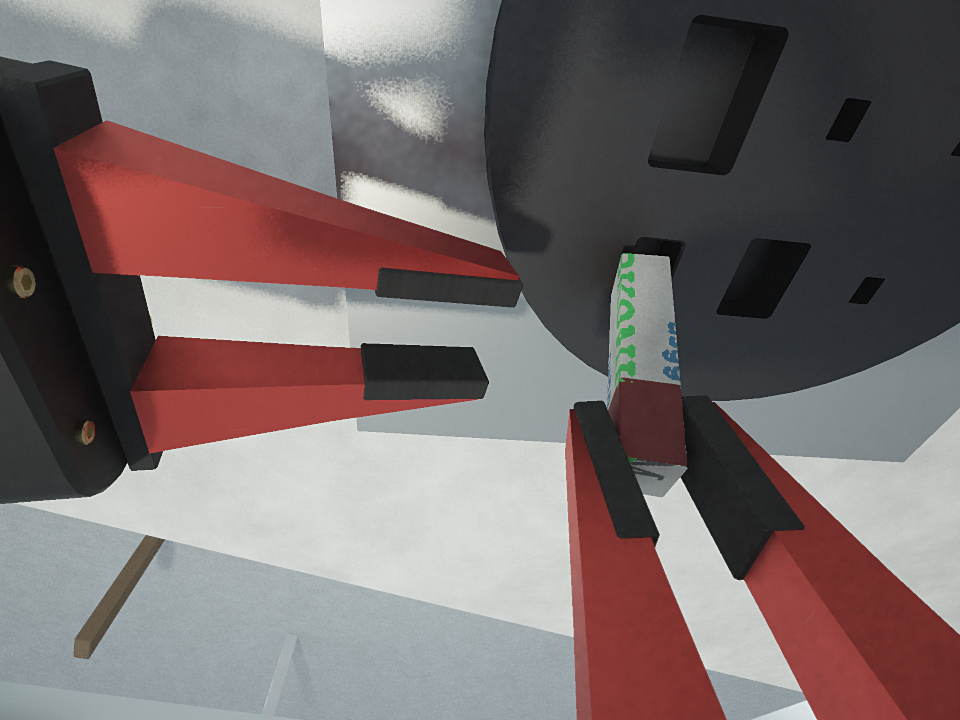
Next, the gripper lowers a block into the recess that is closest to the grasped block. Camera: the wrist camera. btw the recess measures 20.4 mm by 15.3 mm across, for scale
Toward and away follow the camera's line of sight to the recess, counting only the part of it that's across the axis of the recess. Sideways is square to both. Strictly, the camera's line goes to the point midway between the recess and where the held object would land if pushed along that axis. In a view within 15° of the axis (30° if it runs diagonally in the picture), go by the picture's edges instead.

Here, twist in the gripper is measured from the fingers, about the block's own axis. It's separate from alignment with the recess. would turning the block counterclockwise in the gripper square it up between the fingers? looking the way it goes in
no
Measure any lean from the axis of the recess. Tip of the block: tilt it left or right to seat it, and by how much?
Left by 23°
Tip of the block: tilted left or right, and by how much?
Right by 23°
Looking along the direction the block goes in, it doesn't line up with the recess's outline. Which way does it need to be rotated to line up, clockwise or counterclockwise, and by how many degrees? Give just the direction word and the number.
clockwise 9
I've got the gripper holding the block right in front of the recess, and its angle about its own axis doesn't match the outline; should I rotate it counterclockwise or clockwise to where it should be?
Rotate it 9° clockwise.
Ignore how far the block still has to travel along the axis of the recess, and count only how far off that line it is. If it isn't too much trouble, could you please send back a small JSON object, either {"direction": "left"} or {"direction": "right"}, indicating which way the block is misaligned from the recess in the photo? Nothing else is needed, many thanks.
{"direction": "left"}
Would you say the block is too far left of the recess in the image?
Yes
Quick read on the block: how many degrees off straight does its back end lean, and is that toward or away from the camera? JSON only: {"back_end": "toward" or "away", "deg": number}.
{"back_end": "away", "deg": 3}
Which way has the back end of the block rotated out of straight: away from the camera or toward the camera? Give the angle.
Away from the camera, 3°
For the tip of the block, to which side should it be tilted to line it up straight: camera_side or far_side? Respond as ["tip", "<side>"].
["tip", "far_side"]
